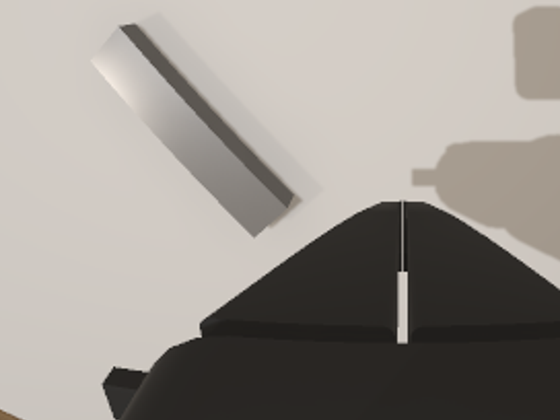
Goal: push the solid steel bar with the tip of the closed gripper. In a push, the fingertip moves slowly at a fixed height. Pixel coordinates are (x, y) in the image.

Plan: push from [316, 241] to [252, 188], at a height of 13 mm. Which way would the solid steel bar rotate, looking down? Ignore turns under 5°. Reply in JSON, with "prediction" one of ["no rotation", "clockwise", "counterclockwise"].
{"prediction": "no rotation"}
